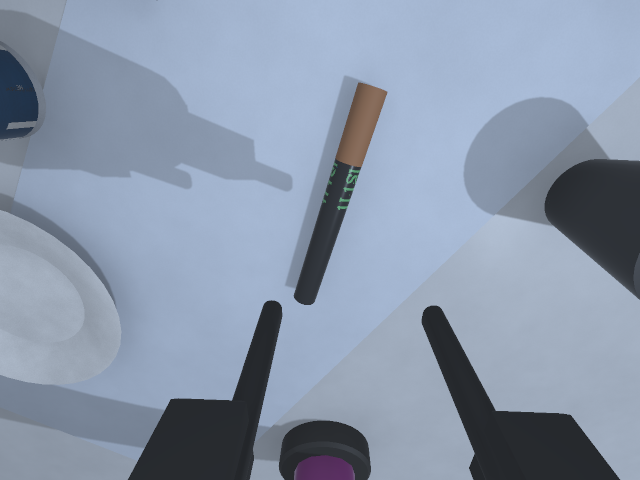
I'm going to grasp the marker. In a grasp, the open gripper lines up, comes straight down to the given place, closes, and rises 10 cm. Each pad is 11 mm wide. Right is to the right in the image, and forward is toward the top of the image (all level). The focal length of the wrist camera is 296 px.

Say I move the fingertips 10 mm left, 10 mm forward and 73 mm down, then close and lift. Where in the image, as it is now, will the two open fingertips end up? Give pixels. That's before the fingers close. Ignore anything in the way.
[282, 216] and [371, 219]

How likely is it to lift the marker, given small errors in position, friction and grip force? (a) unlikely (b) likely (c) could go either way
a
